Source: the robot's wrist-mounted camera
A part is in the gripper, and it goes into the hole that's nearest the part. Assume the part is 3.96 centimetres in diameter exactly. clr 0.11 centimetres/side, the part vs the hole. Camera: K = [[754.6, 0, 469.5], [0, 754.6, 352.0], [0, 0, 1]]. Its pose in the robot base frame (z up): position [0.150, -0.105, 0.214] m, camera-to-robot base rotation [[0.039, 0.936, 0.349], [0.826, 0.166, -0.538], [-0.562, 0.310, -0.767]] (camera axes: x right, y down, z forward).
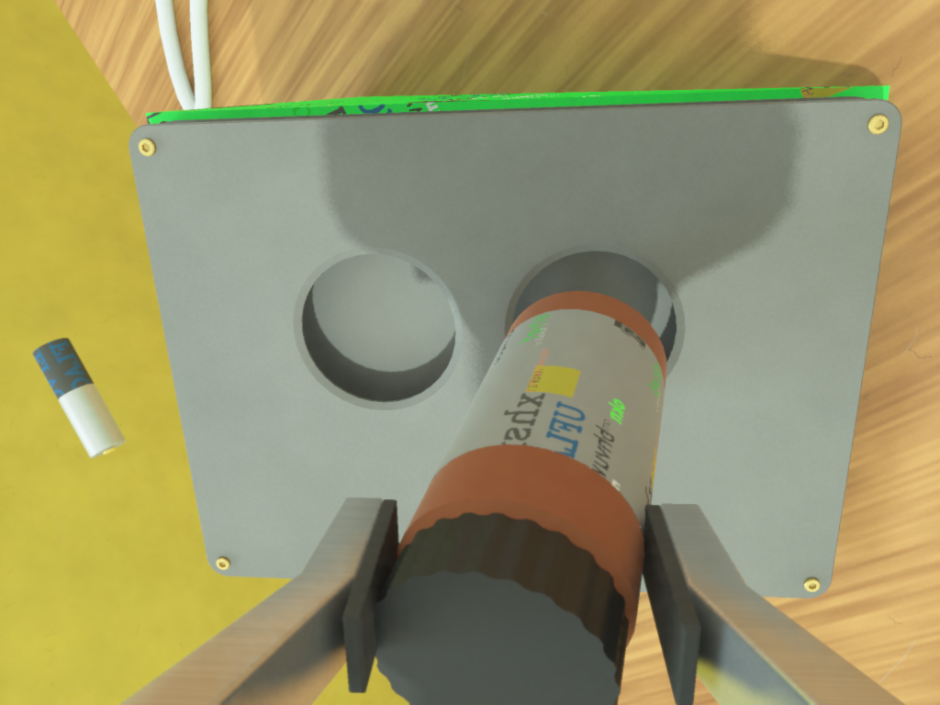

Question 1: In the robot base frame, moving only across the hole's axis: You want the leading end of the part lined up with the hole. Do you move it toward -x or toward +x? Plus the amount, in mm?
-x, 3.9 mm
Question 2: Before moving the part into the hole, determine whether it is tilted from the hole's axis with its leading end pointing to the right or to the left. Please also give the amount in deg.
Right, 11°
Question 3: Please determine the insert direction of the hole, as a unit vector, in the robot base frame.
[0.00, -0.47, -0.88]
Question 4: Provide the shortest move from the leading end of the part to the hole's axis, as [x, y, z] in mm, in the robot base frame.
[-3.9, 2.3, -1.2]
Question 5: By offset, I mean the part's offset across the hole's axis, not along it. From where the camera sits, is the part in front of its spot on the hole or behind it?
behind
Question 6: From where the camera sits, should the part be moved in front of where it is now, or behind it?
in front
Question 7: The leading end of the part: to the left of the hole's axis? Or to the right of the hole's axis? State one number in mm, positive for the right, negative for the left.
-3.1
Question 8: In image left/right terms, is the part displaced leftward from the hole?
Yes
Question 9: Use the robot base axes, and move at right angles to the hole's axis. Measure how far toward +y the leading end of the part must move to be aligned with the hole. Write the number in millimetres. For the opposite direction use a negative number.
2.3
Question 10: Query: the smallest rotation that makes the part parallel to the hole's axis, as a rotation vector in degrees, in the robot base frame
[-10, -8, 4]
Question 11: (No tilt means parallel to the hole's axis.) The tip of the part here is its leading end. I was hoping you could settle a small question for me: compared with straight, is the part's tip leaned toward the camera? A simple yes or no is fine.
Yes
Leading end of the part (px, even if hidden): (584, 361)
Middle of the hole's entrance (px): (593, 331)
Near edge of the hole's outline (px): (585, 252)
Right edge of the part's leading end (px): (658, 360)
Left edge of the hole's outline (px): (512, 340)
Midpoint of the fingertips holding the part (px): (519, 533)
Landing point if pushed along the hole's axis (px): (582, 346)
